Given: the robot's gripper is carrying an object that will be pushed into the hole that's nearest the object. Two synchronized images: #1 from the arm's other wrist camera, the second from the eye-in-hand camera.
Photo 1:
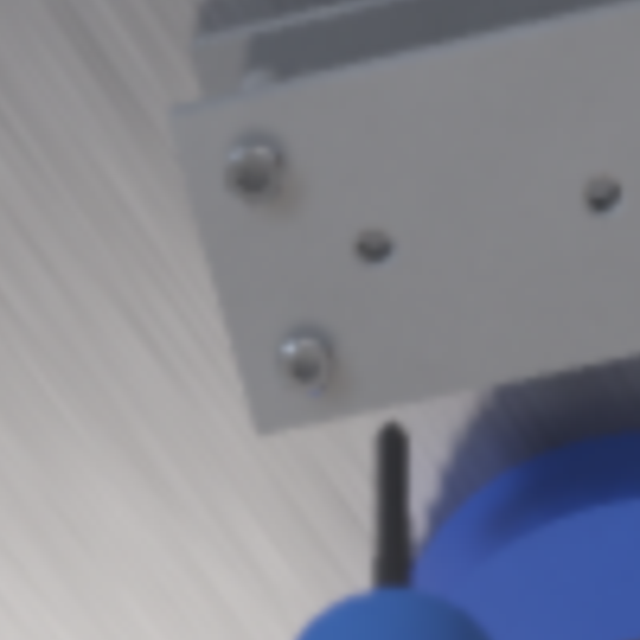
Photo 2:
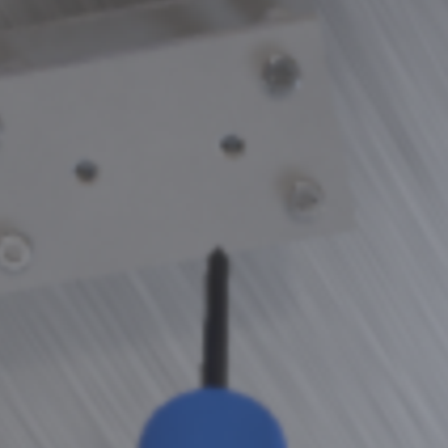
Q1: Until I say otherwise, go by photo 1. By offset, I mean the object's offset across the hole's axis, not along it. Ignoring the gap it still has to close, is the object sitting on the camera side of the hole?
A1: No
